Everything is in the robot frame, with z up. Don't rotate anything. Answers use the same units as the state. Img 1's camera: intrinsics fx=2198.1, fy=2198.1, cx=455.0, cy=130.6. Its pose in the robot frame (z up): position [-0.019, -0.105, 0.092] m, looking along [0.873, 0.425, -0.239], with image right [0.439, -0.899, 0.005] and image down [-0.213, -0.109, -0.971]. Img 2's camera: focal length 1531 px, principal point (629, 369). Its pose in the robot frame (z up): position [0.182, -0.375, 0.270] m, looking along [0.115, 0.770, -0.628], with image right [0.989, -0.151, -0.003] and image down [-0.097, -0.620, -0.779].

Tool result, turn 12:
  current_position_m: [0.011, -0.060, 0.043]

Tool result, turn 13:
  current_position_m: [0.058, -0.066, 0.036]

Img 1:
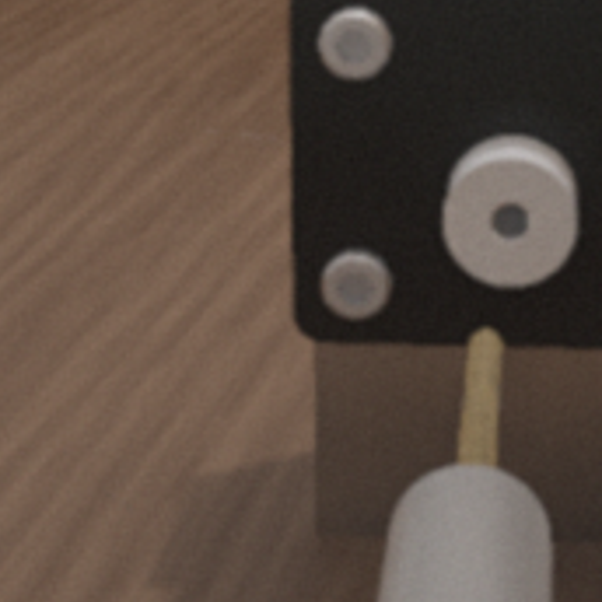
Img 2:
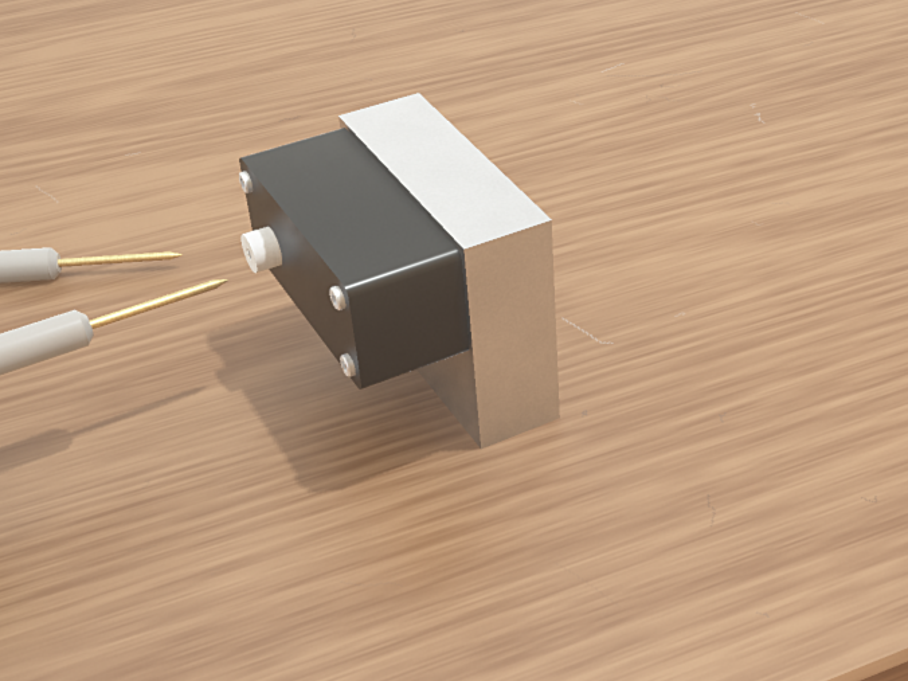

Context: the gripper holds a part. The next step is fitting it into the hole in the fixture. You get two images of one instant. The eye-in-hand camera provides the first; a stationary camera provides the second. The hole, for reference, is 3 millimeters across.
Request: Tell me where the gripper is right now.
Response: [0.058, -0.066, 0.036]

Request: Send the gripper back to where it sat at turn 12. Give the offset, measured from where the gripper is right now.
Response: [-0.047, 0.006, 0.007]
